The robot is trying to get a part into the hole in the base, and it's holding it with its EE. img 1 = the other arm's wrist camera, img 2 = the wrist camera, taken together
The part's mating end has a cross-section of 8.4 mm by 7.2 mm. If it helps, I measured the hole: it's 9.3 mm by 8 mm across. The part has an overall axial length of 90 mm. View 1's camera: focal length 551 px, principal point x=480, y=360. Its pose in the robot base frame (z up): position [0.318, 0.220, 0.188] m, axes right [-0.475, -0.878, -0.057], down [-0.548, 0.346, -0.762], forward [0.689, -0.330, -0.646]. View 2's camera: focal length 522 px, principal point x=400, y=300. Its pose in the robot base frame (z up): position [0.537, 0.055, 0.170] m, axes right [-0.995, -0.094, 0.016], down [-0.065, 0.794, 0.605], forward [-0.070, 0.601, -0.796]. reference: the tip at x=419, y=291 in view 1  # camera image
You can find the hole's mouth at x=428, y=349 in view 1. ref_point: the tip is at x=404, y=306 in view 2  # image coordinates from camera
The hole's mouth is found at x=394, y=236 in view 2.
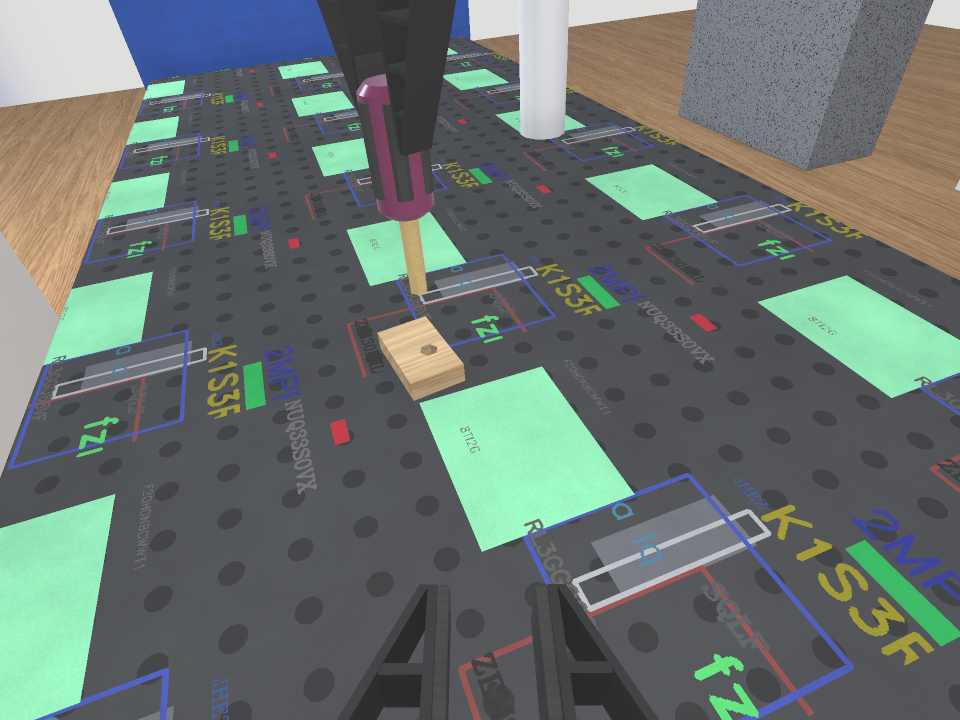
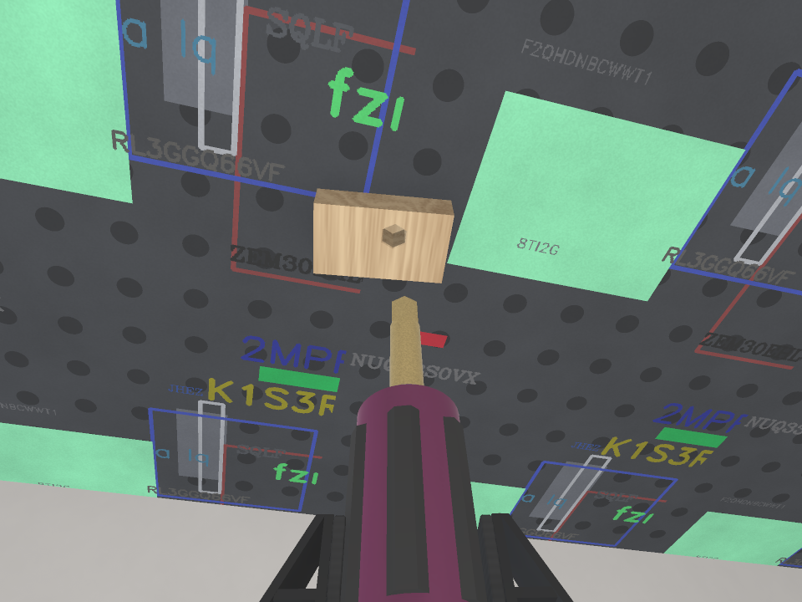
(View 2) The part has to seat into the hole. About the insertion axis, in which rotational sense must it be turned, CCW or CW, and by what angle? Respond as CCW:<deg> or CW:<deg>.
CW:5.0
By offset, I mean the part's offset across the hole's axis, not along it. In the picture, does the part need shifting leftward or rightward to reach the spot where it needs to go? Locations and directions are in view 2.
It needs shifting leftward.
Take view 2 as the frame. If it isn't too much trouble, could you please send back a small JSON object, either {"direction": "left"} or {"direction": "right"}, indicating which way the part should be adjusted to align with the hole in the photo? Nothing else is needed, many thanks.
{"direction": "left"}
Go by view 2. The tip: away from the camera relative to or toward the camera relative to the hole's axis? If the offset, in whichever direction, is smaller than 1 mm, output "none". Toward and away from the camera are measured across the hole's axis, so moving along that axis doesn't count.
away
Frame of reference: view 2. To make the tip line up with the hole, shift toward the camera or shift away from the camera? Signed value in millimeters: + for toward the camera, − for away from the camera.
+1.7
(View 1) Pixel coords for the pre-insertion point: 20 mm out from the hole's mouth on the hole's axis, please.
x=424, y=317
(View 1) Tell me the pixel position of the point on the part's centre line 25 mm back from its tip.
x=412, y=242
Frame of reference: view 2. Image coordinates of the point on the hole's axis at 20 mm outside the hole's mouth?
x=394, y=268
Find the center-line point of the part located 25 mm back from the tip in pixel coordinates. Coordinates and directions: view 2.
x=406, y=366
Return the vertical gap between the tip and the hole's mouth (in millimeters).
37.5
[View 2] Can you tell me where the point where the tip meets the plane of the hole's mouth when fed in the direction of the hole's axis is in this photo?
x=401, y=240
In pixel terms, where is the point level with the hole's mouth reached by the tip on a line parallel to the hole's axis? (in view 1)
x=428, y=353
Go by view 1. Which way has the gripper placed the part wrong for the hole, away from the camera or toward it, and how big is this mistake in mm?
Toward the camera, 3.1 mm.
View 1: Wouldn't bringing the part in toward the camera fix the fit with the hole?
No
